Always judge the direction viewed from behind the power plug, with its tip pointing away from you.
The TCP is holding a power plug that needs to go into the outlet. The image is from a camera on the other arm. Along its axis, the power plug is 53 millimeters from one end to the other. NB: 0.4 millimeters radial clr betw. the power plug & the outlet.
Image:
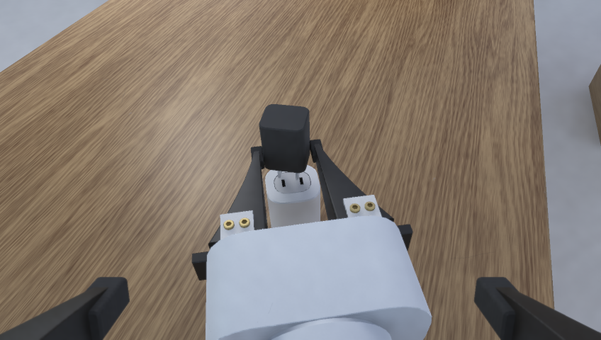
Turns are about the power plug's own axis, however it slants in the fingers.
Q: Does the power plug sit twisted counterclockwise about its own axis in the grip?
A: no

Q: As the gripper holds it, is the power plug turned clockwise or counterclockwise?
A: clockwise
